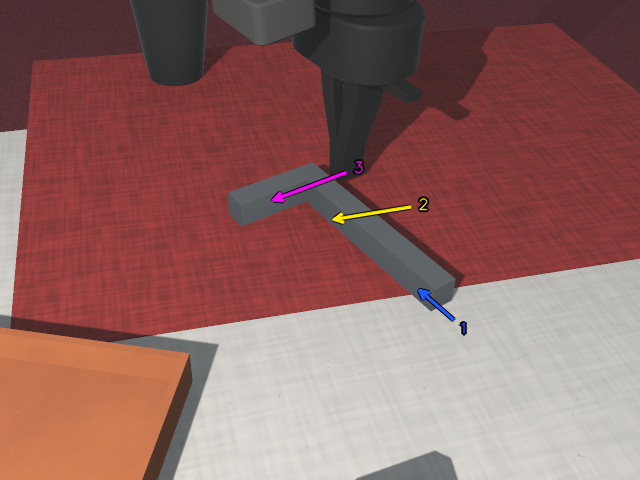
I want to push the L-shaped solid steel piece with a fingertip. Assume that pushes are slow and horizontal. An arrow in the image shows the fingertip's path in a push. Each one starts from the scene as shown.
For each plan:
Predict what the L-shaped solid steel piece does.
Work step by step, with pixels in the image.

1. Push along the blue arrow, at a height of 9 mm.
Center of mass: [339, 221]
Path: [453, 319] to [419, 290]
The line of the push goes through the center of mass.
That leaves almost no lever to turn it.
Answer: It slides along with almost no turn.

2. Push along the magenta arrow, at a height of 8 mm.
Center of mass: [339, 221]
Path: [345, 172] to [273, 199]
Looking along the push, its line passes 41 mm right of the center of mass.
Pushing on the right turns it counterclockwise.
Answer: It slides, and turns counterclockwise by about 30° (seen from above).
